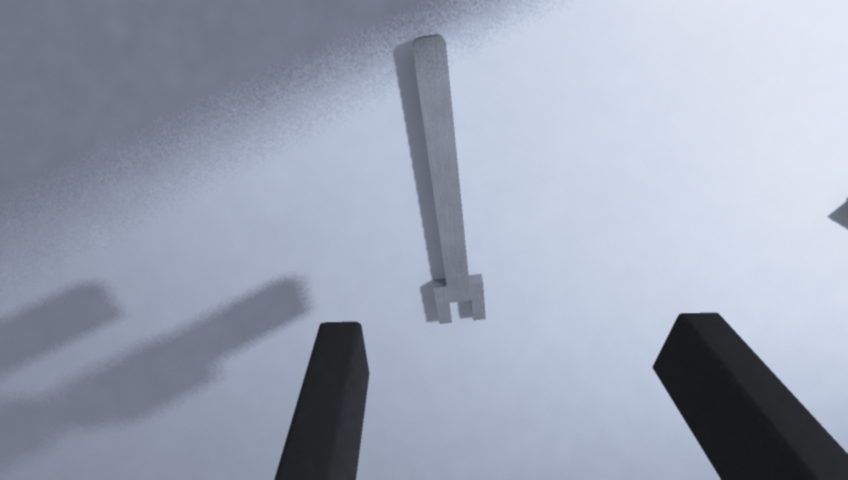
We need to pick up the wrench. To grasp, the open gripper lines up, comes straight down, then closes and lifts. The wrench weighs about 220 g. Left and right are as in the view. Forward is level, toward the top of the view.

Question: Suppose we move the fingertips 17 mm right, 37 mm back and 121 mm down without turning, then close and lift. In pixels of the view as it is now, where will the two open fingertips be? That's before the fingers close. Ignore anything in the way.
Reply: (423, 227) and (559, 224)

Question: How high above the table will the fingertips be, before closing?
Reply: 6 mm

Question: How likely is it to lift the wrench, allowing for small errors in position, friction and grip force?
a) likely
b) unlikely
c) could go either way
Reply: c

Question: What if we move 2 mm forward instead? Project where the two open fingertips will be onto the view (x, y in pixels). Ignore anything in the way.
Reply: (365, 341) and (664, 333)

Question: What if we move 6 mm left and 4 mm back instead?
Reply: (345, 356) and (634, 349)
